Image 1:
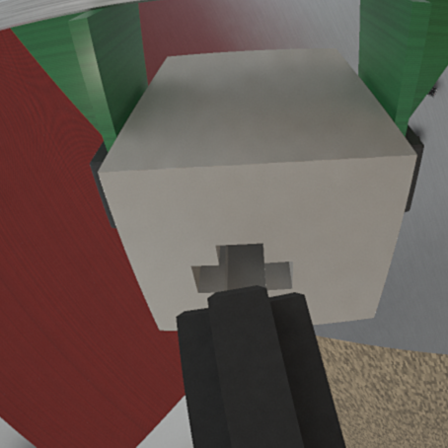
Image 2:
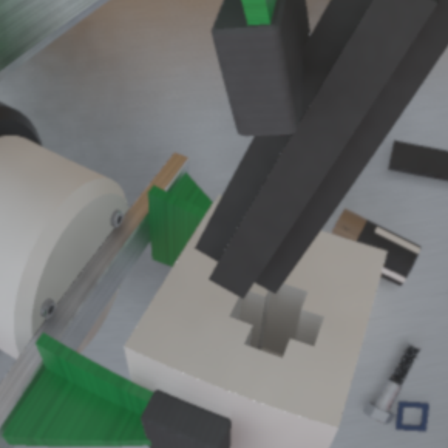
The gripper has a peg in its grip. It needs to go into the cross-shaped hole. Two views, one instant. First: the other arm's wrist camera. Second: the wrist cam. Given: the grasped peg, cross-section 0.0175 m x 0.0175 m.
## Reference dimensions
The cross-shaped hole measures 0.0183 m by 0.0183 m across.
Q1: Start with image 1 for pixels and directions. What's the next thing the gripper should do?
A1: Swing the peg's back end 9 degrees left and 15 degrees toward the camera, pivoting on its leading end. Move the peg 9.4 mm away from the camera. Then guide it straight in.
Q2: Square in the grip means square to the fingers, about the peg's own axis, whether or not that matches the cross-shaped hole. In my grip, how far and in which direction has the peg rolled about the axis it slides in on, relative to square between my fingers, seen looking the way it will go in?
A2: 10° clockwise
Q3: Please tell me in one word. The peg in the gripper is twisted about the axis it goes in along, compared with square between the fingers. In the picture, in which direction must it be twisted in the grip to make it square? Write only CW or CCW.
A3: CCW
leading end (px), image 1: (241, 308)
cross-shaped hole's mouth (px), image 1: (243, 278)
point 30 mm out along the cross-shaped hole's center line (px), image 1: (246, 437)
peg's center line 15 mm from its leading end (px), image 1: (261, 410)
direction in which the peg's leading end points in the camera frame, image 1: [-0.20, -0.73, 0.66]
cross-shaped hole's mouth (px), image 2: (277, 317)
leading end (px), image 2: (238, 263)
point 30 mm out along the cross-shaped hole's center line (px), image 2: (294, 224)
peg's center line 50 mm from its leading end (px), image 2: (362, 62)
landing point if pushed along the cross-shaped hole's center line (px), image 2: (235, 300)
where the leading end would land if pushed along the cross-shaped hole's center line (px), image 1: (240, 243)
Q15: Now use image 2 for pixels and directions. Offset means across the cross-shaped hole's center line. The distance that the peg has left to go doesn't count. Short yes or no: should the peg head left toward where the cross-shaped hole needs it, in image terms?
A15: No
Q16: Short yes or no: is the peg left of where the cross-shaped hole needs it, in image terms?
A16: Yes
